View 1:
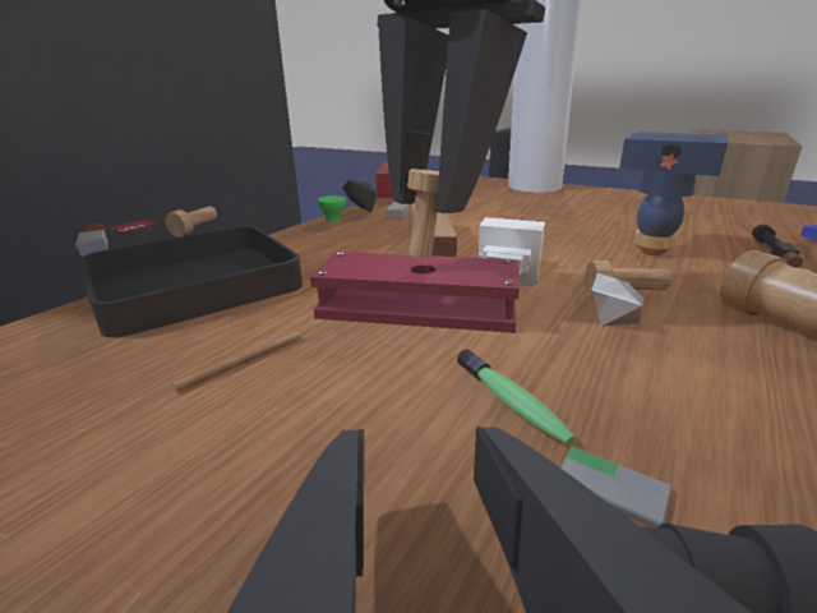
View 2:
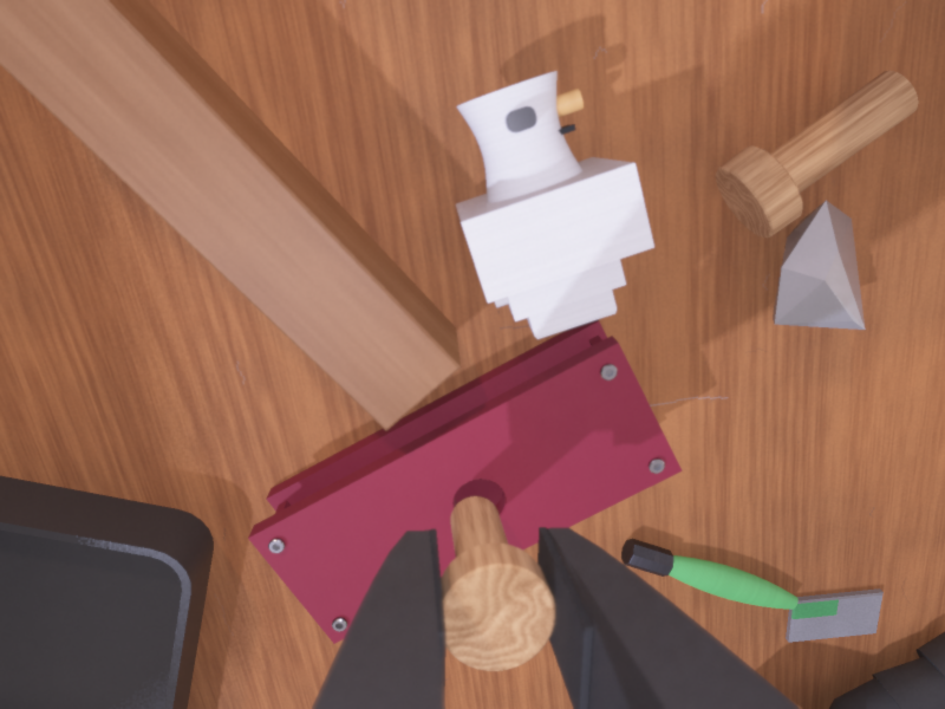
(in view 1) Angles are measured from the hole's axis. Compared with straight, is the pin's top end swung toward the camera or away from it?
The top end is swung away from the camera.
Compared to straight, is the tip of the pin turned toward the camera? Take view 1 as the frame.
Yes
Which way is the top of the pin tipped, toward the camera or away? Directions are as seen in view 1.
away
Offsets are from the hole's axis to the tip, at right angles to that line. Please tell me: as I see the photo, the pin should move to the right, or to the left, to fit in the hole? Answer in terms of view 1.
To the right
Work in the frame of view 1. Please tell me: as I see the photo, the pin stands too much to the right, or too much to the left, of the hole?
Too much to the left
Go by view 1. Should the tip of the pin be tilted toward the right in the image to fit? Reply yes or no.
yes
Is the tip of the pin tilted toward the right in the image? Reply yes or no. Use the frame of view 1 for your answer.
no
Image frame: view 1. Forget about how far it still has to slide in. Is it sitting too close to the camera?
No
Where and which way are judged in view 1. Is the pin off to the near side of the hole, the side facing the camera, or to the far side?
far
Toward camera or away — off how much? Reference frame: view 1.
1.2 mm away from the camera.
